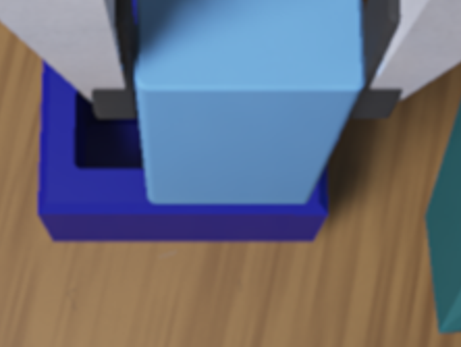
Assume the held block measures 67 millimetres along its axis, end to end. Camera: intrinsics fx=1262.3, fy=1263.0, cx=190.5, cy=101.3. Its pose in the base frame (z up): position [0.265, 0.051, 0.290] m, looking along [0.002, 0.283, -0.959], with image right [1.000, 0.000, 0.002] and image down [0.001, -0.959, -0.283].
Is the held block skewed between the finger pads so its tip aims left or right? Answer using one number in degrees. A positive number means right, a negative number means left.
-1

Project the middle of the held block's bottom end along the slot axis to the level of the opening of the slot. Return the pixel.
(225, 184)

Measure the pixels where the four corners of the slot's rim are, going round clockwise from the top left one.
(75, 87), (223, 87), (224, 169), (73, 169)

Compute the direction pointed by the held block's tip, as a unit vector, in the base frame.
[-0.01, 0.00, -1.00]

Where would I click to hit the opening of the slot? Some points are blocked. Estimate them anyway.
(148, 128)

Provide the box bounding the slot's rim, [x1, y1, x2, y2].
[73, 87, 224, 169]

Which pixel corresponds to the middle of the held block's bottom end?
(228, 159)

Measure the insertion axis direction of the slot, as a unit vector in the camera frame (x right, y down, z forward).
[0.00, 0.28, 0.96]

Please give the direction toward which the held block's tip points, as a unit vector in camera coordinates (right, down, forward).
[-0.01, 0.28, 0.96]

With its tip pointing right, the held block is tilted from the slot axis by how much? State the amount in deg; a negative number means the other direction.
0

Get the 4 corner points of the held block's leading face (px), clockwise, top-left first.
(151, 119), (304, 119), (306, 201), (150, 201)

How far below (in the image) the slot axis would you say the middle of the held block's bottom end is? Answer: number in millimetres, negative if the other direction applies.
11.0

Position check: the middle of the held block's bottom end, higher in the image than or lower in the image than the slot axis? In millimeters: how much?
lower, 11.0 mm

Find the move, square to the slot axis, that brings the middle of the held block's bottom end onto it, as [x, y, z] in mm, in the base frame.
[-14.4, 11.0, 0.0]

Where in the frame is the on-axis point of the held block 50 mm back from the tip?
(242, 71)

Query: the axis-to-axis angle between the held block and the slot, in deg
0°
